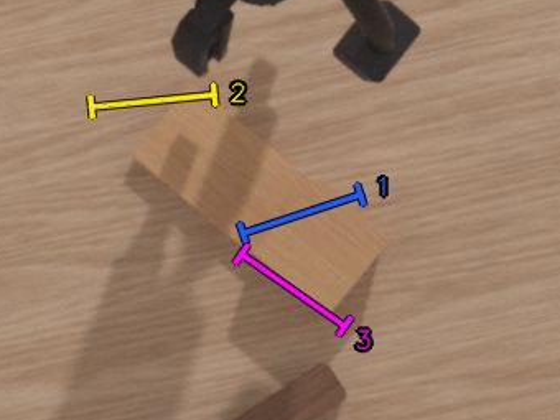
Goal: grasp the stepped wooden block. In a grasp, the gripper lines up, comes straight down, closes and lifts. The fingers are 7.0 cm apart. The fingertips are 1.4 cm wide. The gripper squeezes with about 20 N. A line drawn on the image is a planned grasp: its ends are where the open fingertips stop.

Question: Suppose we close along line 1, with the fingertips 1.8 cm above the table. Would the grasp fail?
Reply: Yes
